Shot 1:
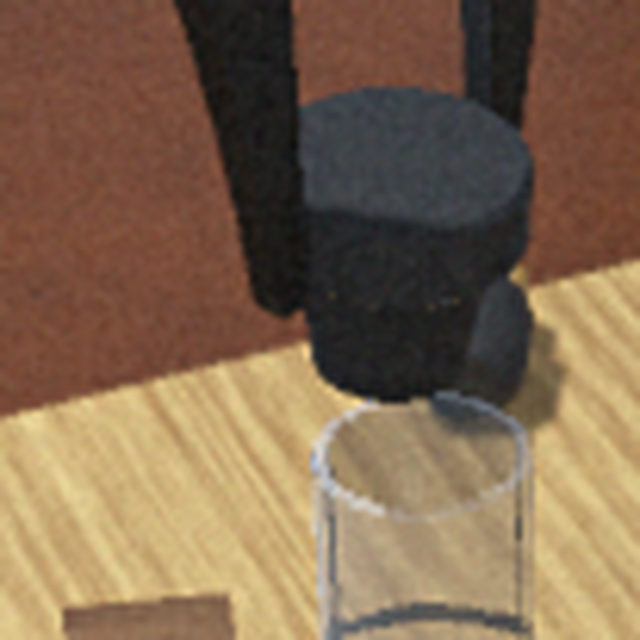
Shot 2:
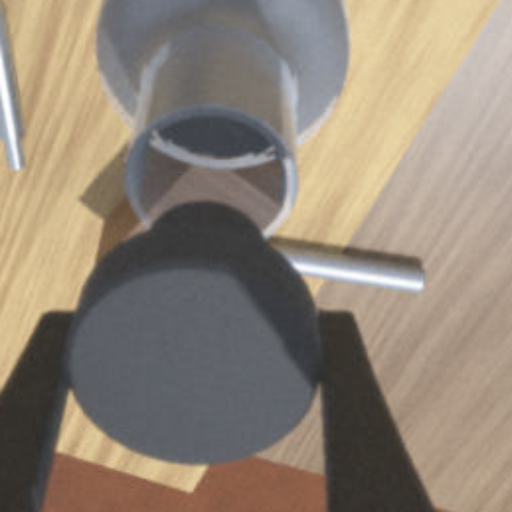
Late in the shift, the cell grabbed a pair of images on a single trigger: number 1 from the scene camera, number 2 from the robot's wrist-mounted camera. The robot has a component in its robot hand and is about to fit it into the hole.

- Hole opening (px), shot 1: (422, 452)
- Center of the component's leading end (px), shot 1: (388, 356)
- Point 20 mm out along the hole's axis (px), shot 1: (418, 327)
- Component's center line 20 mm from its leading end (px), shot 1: (394, 233)
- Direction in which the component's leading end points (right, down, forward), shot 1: [0.00, 0.80, 0.60]
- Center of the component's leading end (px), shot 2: (205, 256)
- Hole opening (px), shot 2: (211, 184)
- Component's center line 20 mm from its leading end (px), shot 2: (198, 324)
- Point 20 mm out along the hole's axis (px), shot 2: (204, 252)
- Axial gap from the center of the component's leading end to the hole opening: 13 mm
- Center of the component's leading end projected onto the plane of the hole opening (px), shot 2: (209, 214)
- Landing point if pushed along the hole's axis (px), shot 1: (391, 434)

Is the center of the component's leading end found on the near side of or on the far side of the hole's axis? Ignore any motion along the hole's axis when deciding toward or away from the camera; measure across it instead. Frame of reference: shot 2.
Far side

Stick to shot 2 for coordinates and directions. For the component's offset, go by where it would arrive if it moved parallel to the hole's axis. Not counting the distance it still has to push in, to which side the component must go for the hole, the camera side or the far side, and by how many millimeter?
To the camera side, 6 mm.

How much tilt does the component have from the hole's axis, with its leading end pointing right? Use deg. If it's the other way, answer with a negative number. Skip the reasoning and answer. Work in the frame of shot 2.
0

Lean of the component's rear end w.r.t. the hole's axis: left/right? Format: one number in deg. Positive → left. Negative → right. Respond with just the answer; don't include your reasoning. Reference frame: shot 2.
0

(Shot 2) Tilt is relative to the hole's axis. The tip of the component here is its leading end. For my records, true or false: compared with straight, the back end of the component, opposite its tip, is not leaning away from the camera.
True

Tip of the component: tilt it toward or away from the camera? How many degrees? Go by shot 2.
Toward, 5°

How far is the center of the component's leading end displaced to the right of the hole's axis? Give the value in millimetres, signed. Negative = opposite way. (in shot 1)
-4

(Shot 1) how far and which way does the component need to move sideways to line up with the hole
4 mm right

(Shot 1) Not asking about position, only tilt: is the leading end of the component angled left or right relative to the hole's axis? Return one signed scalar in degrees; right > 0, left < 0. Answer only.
-4

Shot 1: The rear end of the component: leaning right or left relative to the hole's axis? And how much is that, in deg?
Right, 4 deg
